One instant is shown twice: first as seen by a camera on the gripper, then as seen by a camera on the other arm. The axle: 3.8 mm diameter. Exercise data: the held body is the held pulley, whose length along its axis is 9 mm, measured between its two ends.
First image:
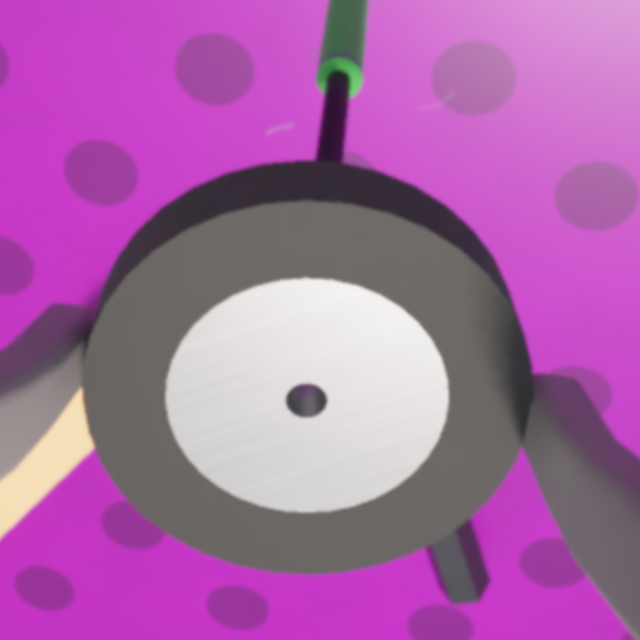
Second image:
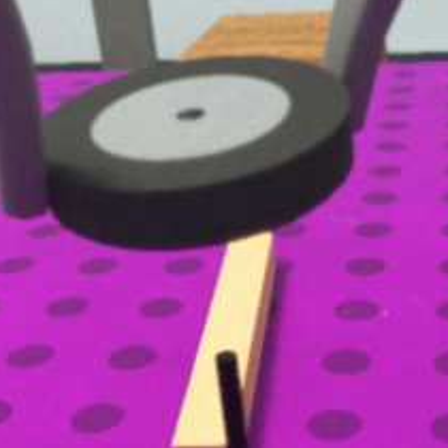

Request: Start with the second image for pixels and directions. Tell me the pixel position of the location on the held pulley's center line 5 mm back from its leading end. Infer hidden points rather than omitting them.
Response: [195, 142]
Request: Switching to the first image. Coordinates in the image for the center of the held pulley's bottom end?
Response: [304, 344]
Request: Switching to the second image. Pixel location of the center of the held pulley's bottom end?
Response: [202, 174]
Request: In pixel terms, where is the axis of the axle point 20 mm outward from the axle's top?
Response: [212, 241]
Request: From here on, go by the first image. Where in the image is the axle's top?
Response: [326, 184]
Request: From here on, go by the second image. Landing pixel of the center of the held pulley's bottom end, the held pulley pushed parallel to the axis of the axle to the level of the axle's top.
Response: [224, 352]
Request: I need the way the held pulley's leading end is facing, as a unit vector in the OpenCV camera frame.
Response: [0.11, 0.78, 0.62]
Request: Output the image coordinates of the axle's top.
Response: [226, 355]
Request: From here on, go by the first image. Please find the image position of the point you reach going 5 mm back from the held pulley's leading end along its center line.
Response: [305, 374]
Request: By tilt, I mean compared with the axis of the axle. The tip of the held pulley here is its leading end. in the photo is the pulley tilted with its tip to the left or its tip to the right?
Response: left
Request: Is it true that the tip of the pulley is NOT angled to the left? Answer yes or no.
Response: no
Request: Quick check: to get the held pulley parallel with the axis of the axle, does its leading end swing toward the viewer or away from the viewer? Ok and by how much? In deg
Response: toward, 5 degrees
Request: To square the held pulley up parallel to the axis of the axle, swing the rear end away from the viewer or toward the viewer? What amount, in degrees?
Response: away, 5 degrees
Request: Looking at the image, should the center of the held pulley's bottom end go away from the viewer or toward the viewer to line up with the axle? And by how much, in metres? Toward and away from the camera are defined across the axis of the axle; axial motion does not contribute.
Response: toward, 0.0012 m
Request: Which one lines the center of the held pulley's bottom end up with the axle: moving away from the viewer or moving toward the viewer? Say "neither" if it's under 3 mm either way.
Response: neither
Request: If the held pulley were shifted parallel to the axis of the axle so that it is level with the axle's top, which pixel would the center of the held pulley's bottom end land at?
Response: [323, 192]
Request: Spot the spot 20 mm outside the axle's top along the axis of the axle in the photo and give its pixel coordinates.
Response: [314, 278]
